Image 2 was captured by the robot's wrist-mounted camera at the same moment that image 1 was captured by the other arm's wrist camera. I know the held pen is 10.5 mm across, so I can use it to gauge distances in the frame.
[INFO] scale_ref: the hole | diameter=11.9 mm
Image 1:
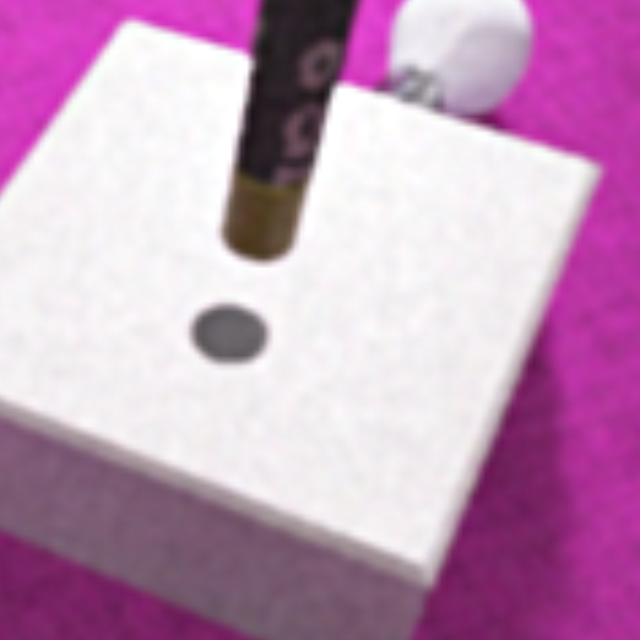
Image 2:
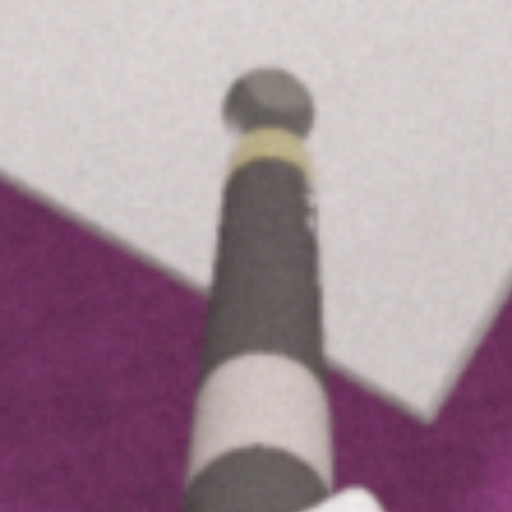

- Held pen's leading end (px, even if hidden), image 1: x=257, y=239
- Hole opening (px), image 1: x=229, y=333
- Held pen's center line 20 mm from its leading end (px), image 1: x=282, y=121
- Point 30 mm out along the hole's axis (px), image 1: x=246, y=180
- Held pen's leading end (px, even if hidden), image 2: x=270, y=170
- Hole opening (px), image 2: x=268, y=112
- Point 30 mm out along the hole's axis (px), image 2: x=249, y=165
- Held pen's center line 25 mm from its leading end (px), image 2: x=268, y=229
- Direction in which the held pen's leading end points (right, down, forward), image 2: [-0.01, -0.15, 0.99]
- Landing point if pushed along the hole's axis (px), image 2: x=282, y=131
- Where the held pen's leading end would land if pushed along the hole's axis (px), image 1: x=243, y=346

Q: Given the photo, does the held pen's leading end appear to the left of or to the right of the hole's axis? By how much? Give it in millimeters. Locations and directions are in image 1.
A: 2 mm right

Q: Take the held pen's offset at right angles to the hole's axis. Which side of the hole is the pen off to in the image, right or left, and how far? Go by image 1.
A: Right, 2 mm

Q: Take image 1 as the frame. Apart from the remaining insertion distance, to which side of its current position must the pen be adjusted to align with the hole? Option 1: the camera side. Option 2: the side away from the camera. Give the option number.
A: 2

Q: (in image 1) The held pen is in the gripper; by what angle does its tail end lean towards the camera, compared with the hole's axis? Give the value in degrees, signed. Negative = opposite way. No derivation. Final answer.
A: 0

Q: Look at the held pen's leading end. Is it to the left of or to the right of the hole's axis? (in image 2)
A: Right

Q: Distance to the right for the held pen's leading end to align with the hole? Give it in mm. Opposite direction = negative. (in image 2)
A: -2
